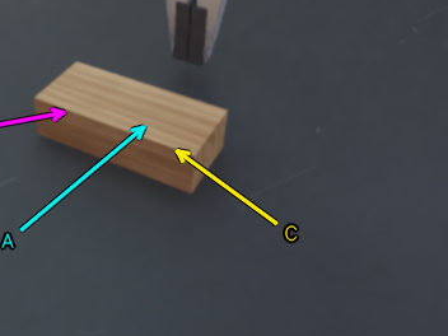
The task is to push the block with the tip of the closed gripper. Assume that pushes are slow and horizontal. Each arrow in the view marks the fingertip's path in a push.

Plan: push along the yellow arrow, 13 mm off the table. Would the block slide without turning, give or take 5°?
Yes
